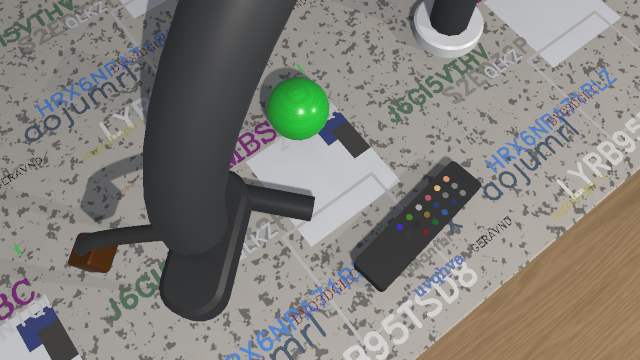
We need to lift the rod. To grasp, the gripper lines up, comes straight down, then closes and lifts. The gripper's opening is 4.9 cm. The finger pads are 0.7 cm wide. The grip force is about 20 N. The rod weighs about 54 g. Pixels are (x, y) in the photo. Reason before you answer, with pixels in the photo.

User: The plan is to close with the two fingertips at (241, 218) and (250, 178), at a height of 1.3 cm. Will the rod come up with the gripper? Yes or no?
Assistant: Way in: clear.
The fingers overlap it by 1.5 cm from their tips.
Width at the pads: 2.7 cm
Once gripped, the pads press on it head-on.
Weight: about 54 g
Center of mass: (270, 201), 2.8 cm horizontally from the middle of where it's gripped
The pads can hold that.
Answer: Yes
